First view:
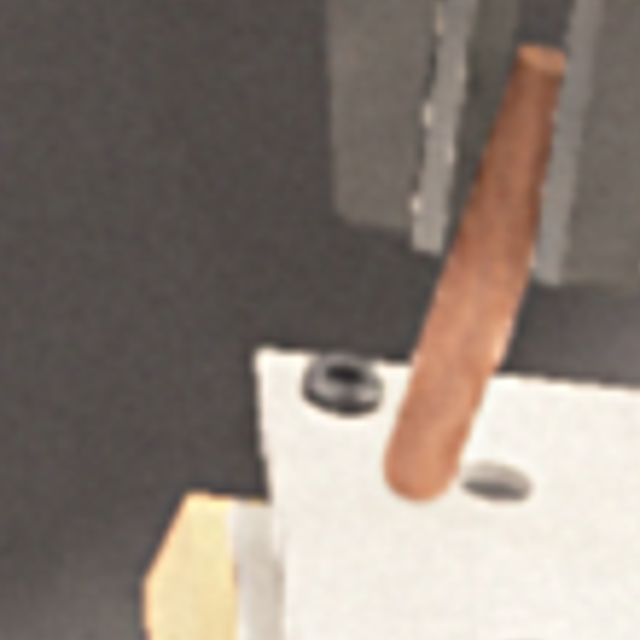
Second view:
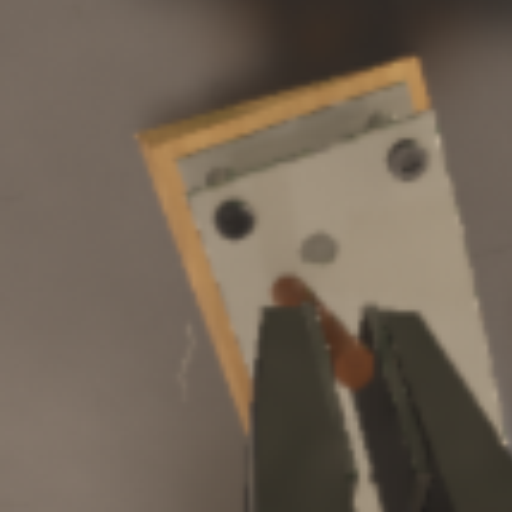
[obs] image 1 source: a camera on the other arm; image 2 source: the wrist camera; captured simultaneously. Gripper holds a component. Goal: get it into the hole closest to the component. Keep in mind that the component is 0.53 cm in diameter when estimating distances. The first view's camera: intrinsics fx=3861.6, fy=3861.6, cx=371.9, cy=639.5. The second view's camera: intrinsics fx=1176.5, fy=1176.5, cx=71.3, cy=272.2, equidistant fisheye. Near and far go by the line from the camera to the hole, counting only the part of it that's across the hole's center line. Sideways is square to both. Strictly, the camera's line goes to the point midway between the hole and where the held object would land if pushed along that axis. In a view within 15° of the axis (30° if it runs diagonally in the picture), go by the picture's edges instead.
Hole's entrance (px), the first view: (495, 482)
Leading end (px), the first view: (408, 498)
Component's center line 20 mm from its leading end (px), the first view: (500, 231)
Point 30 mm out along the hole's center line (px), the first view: (583, 92)
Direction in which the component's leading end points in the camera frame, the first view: [-0.30, 0.86, 0.42]
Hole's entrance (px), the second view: (318, 250)
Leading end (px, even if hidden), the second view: (283, 286)
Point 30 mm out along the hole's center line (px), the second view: (368, 358)
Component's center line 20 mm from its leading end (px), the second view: (325, 334)
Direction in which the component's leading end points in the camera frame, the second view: [-0.11, -0.30, 0.95]
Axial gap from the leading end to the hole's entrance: 0.2 mm
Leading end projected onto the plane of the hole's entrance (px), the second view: (283, 286)
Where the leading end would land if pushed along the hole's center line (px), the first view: (408, 501)
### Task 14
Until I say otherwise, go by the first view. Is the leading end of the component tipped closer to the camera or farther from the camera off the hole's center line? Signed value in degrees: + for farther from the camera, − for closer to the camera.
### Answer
-9
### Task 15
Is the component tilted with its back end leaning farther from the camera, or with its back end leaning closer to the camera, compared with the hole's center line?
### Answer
Farther
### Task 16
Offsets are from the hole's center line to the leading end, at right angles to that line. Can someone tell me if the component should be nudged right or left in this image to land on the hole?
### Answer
It should be nudged right.
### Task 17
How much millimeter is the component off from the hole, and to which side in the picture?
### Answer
5.5 mm to the left
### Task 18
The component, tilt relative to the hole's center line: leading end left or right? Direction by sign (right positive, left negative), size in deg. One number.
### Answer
-6
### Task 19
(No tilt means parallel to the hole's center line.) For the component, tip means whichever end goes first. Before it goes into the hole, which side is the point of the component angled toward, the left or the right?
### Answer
It's angled toward the left.
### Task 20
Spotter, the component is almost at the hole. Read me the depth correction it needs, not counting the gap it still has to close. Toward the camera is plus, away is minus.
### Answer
-5.0 mm
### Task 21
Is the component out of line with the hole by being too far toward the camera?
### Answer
Yes
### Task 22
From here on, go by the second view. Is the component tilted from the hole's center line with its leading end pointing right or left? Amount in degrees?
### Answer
9° left
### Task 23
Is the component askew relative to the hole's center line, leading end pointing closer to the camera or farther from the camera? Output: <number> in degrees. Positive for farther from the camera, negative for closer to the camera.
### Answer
6
